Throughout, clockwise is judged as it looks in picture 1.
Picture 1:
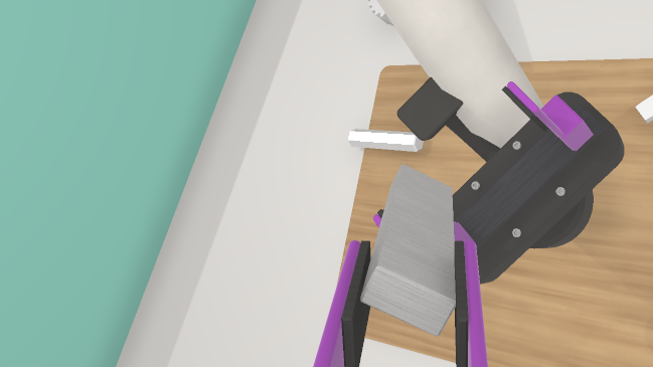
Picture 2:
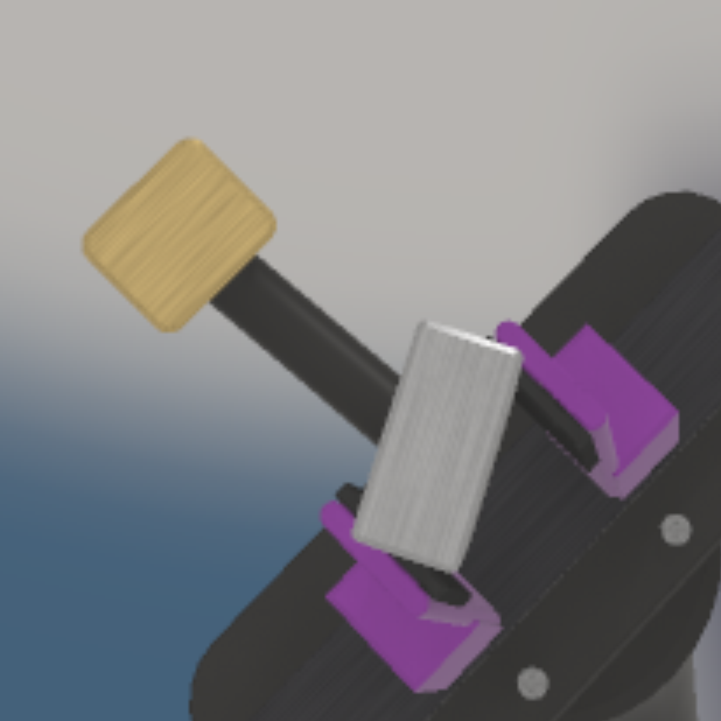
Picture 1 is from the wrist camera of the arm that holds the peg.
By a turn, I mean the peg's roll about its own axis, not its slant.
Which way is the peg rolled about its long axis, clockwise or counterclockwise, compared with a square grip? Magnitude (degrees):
Clockwise, 27 degrees
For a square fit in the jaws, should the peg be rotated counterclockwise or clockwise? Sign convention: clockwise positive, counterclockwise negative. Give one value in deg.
-27
